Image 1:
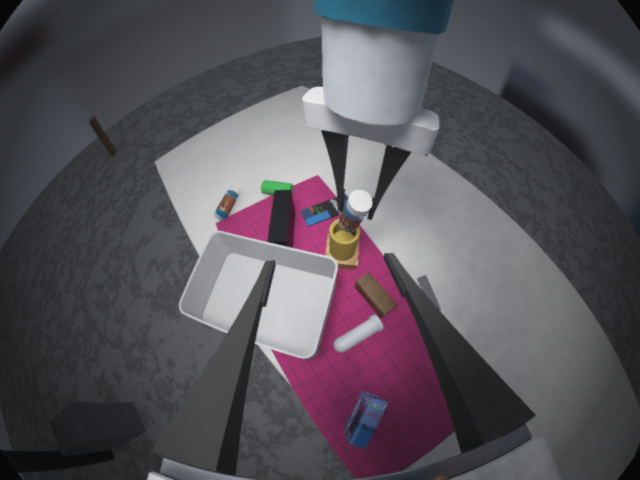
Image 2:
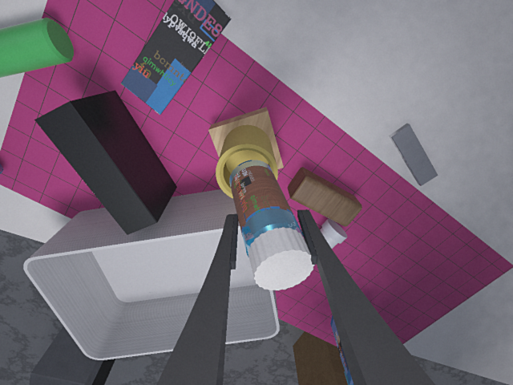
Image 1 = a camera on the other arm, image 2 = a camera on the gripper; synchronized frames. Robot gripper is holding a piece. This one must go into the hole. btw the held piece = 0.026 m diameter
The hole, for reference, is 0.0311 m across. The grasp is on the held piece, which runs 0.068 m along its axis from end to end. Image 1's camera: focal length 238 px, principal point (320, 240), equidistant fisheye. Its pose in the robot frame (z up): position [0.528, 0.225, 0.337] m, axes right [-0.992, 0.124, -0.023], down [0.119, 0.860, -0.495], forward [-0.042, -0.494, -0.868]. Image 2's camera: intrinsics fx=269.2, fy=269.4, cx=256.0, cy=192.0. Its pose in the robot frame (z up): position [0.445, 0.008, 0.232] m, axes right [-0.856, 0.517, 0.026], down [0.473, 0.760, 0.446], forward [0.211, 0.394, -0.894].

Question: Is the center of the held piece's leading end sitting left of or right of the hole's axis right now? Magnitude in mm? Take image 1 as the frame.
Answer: Right, 3 mm
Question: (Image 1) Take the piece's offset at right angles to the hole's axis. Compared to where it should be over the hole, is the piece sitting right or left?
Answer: right
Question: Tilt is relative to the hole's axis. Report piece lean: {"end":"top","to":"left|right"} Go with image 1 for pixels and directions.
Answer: {"end":"top","to":"right"}
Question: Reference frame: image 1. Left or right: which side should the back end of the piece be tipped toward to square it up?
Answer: Left
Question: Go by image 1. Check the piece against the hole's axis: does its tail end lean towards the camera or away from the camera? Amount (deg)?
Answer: Towards, 12.7 degrees
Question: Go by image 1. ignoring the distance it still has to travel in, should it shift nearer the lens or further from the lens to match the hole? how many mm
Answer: nearer the lens, 3 mm
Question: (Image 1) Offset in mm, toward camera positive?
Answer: -3 mm
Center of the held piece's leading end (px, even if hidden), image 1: (348, 223)
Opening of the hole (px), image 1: (344, 230)
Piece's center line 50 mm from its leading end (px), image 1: (356, 207)
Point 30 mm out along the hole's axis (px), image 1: (346, 217)
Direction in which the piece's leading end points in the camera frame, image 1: [-0.08, 0.27, 0.96]
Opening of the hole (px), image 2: (247, 174)
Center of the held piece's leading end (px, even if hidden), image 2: (250, 177)
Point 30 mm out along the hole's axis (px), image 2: (246, 195)
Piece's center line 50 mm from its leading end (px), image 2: (272, 238)
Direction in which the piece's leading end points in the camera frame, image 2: [-0.21, -0.59, 0.78]
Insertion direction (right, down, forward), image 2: [-0.03, -0.45, 0.89]
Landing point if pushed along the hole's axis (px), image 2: (250, 168)
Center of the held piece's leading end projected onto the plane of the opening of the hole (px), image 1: (347, 229)
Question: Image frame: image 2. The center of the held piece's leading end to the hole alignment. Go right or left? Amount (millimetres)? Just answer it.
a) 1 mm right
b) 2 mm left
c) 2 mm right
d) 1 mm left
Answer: b
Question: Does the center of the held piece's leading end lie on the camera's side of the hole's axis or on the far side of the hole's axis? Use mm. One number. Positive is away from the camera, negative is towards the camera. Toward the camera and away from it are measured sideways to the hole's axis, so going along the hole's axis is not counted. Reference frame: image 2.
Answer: -4
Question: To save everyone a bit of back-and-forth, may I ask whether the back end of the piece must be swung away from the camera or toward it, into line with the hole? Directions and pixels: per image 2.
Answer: Toward
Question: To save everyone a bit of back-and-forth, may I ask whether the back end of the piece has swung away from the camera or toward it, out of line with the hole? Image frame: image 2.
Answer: Away
